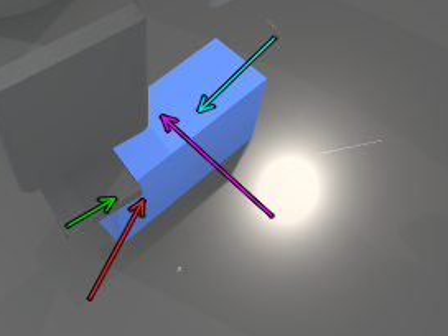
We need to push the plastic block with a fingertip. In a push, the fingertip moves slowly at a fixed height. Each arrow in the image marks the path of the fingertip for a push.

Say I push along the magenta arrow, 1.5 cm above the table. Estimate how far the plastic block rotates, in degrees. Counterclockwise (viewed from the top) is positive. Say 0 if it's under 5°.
47
